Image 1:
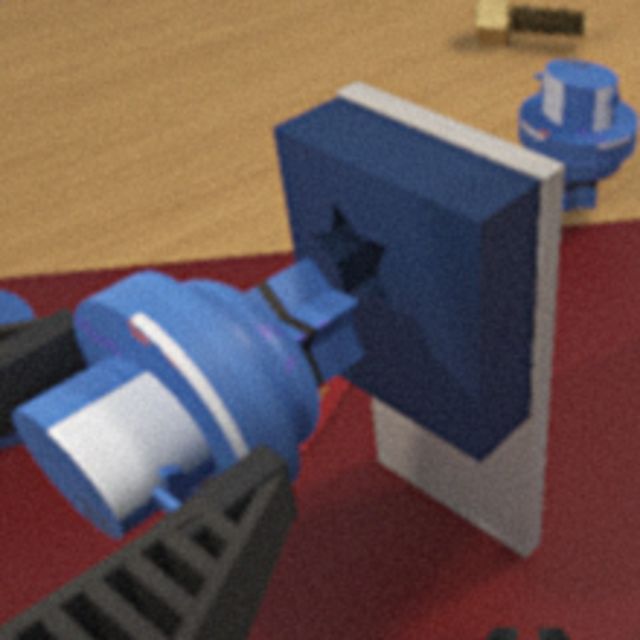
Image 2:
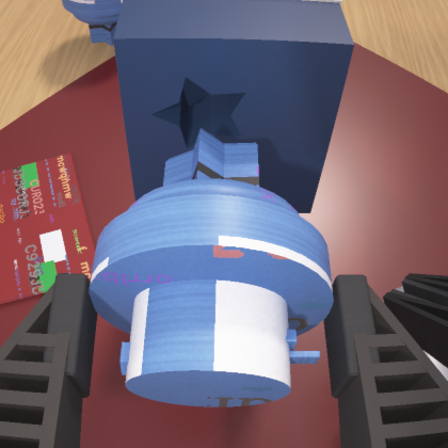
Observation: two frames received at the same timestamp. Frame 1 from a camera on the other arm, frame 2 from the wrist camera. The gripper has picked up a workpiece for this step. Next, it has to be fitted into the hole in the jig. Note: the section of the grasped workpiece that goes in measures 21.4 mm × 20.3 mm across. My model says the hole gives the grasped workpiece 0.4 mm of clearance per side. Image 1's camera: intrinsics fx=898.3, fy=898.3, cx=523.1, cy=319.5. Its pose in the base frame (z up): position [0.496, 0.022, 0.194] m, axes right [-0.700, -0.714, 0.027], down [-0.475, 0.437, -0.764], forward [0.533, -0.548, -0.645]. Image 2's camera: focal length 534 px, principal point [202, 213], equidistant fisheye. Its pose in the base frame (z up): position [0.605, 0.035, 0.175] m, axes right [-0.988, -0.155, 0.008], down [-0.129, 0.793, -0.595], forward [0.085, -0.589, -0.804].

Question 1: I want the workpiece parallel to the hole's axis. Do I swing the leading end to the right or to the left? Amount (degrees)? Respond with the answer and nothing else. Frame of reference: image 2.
left, 1.6°

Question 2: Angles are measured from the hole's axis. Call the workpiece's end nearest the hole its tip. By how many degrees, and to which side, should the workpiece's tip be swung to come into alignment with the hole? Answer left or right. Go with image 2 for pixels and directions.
1.6 degrees, left
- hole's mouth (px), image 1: [353, 257]
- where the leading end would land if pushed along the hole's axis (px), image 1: [366, 283]
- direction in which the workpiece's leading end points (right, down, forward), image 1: [0.62, -0.49, 0.61]

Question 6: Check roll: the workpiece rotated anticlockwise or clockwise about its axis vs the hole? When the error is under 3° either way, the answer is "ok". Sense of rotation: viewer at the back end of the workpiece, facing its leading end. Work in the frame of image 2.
ok

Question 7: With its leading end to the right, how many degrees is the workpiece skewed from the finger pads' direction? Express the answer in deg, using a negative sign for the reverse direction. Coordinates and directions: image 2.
2.0
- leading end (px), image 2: [215, 160]

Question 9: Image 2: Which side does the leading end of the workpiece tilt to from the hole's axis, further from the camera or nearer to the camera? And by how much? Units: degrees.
further, 0.4°

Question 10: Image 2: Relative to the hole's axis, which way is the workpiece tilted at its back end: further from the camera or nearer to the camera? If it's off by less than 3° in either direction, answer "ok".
ok
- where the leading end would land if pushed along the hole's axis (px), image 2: [214, 130]
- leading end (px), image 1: [329, 308]
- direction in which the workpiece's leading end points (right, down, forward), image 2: [0.04, -0.80, 0.60]
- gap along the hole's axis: 10 mm
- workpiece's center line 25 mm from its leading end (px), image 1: [220, 377]

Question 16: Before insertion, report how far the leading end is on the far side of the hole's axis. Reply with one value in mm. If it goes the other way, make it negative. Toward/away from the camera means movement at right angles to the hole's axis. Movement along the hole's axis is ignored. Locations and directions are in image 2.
5

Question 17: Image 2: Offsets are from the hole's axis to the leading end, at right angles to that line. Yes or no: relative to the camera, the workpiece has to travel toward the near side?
Yes
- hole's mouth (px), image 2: [202, 114]

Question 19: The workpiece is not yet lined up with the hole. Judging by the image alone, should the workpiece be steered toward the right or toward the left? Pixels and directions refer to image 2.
Toward the left
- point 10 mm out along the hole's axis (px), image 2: [201, 145]
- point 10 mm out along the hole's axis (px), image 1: [314, 281]
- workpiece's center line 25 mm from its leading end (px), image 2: [212, 253]

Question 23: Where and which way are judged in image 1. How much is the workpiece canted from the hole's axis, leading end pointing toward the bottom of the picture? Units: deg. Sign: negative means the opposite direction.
1.4
